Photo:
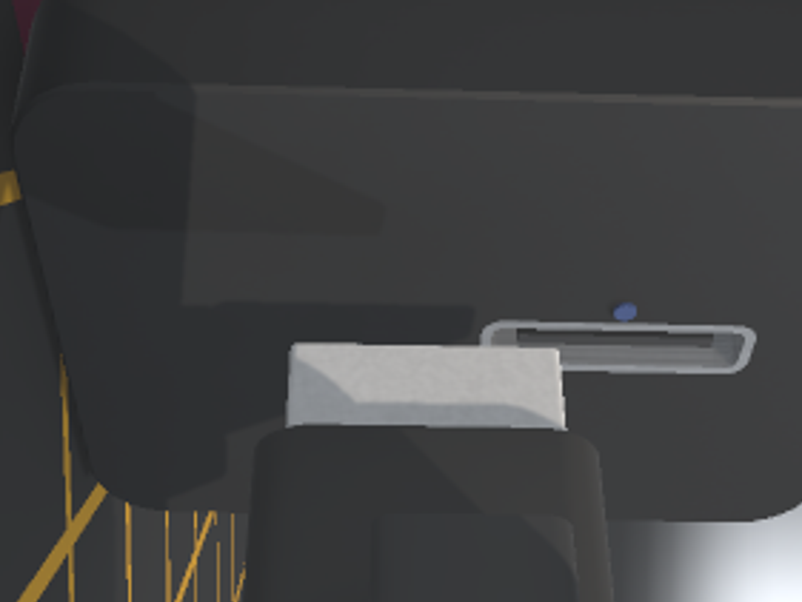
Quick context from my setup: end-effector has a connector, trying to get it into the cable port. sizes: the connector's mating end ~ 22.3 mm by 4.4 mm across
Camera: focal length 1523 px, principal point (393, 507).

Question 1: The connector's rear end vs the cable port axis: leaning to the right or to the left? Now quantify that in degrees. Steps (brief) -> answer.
Leading end at (424, 361)
10 mm back along its center line: (425, 453)
If it were straight, that would be at (424, 459)
The difference has a component of 1.9 px to the right
At about 12.45 px/mm, that's 1.9 / 12.45 = 0.2 mm
Its rear end leans asin(0.2 / 10) = 1° that way, so its leading end points to the left
So: Right, 1 degree

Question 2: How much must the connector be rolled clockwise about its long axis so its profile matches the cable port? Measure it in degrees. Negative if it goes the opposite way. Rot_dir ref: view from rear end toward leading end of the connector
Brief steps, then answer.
Across its leading end, its midline runs from (291, 359) to (556, 364)
Matched to the cable port, that would run from (291, 359) to (556, 364)
So it's rolled about 0°
So: 0

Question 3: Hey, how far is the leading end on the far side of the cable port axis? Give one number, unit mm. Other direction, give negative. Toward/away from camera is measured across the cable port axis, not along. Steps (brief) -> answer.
Leading end at (424, 361), cable port at (616, 347)
Gap along the axis ≈ 8.1 mm
Pushed straight in, it lands at (423, 288)
Its miss has a component of 71.1 px nearer to the camera
Scale that way ≈ 7.26 px/mm
Offset = 71.1 / 7.26 = 9.8 mm
So: -9.8

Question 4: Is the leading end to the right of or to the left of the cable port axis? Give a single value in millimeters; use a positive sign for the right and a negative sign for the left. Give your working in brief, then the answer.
Leading end at (424, 361), cable port at (616, 347)
Gap along the axis ≈ 8.1 mm
Pushed straight in, it lands at (423, 288)
Its miss has a component of 188.9 px to the left
Scale that way ≈ 11.28 px/mm
Offset = 188.9 / 11.28 = 16.7 mm
So: -16.7

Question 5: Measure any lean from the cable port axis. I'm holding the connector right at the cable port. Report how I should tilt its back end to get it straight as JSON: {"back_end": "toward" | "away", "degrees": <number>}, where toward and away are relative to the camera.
{"back_end": "away", "degrees": 5}

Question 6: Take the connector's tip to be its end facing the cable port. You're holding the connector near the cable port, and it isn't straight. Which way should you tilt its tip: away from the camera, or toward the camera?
toward
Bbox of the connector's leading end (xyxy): [290, 341, 559, 381]
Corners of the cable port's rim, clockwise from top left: (492, 327), (747, 332), (735, 367), (488, 362)
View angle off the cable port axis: 51 degrees
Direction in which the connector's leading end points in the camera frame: [0.00, -0.79, 0.61]
